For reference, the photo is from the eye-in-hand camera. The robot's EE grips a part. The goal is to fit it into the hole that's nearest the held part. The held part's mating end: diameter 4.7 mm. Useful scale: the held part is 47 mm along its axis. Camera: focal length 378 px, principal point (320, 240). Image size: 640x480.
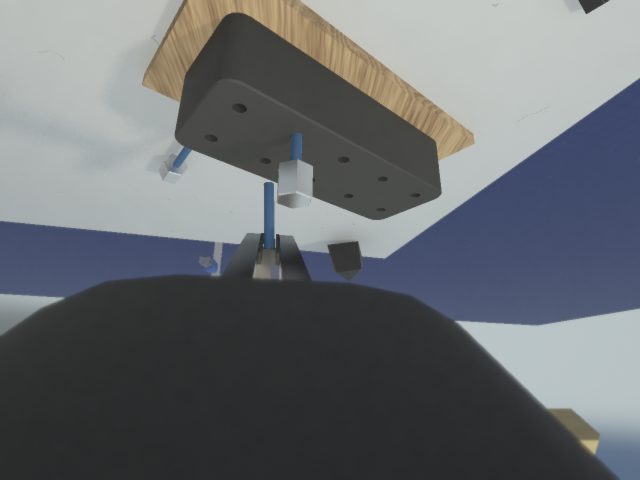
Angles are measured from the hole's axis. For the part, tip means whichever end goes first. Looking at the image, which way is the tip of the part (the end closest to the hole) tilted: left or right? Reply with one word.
left

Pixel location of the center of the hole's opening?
(264, 161)

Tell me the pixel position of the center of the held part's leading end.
(268, 184)

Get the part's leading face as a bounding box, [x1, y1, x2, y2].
[263, 181, 274, 186]

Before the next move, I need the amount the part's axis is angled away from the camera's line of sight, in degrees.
64°

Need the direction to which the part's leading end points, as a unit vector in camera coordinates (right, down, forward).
[-0.05, -0.95, 0.30]

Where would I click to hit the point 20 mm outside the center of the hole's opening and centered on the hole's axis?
(262, 199)

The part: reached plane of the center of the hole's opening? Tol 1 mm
no

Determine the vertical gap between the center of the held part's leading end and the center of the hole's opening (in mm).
11.7 mm

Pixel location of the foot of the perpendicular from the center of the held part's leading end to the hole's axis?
(263, 183)

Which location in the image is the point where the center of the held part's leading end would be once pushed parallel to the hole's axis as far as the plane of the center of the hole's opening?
(270, 161)
